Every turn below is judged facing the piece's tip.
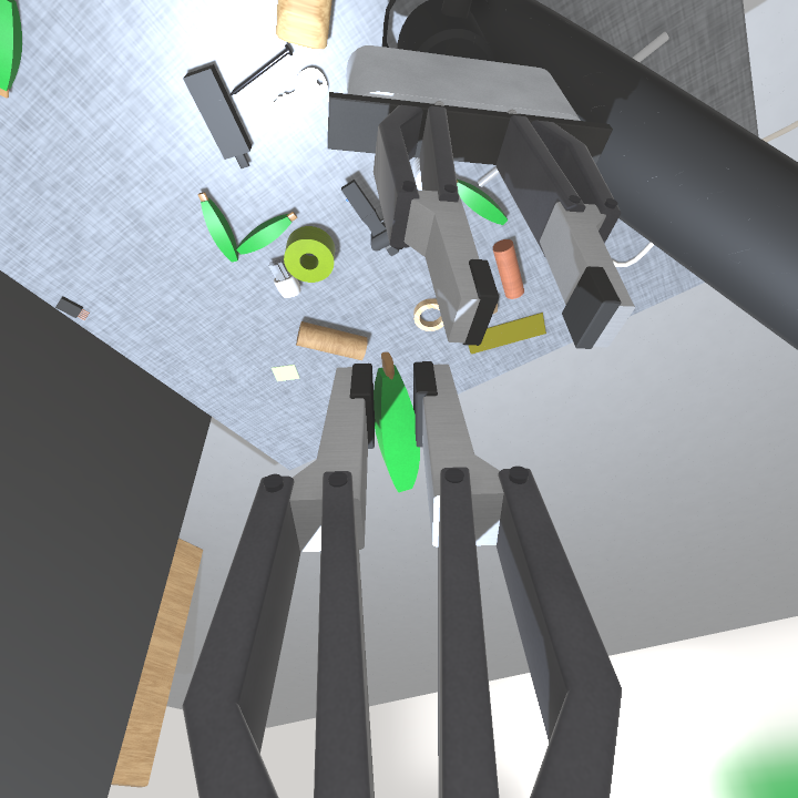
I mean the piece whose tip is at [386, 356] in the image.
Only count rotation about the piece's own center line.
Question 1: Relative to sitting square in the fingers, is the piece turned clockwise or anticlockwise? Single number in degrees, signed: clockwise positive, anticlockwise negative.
-15
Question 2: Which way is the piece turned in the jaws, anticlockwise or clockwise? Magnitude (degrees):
15° anticlockwise
